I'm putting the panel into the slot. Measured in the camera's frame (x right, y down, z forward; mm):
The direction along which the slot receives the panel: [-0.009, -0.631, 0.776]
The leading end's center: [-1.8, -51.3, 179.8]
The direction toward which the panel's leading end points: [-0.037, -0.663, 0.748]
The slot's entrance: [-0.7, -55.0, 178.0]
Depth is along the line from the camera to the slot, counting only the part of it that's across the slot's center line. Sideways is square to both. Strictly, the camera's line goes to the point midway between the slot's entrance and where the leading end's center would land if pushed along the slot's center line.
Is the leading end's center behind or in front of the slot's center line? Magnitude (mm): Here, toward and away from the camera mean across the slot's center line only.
behind, 4.0 mm
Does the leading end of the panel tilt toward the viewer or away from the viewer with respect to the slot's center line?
toward
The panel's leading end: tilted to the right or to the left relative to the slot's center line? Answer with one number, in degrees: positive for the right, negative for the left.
-1.6
